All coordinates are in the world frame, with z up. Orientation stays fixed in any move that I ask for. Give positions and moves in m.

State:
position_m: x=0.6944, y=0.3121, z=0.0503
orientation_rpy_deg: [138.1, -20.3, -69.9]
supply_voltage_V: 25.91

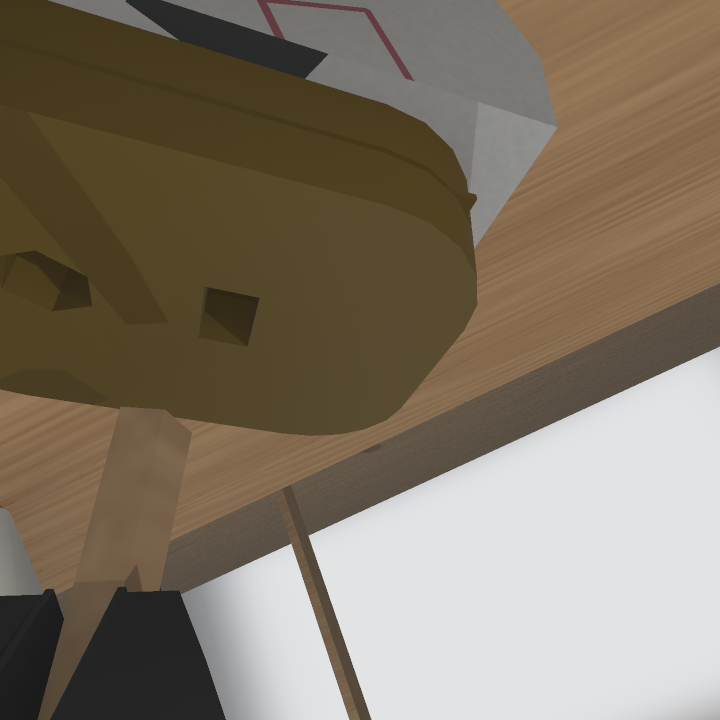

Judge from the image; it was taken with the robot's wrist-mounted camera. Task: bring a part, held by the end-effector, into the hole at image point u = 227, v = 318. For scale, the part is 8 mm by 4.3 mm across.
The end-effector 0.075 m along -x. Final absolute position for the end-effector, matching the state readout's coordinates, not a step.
x=0.6194, y=0.3121, z=0.0503
